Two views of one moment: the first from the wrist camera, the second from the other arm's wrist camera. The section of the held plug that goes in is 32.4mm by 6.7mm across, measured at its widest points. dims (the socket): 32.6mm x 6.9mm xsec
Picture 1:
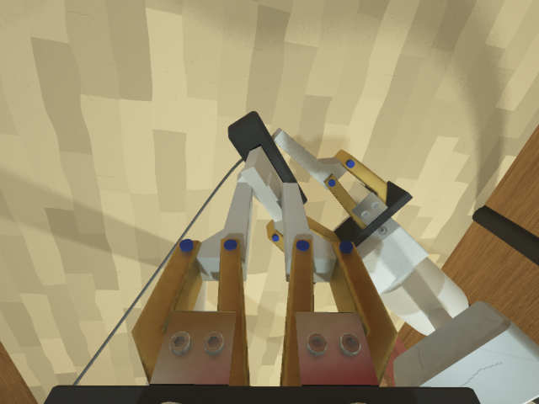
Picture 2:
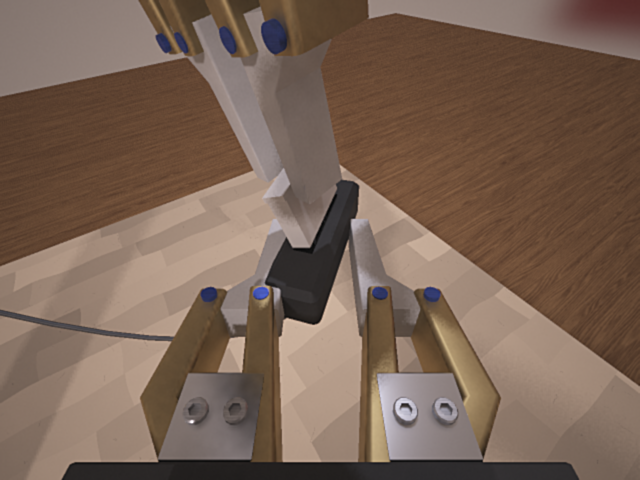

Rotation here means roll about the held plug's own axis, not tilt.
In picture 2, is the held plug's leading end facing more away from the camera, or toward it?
Away

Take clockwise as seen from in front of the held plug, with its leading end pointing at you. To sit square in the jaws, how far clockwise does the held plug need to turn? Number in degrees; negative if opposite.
-30
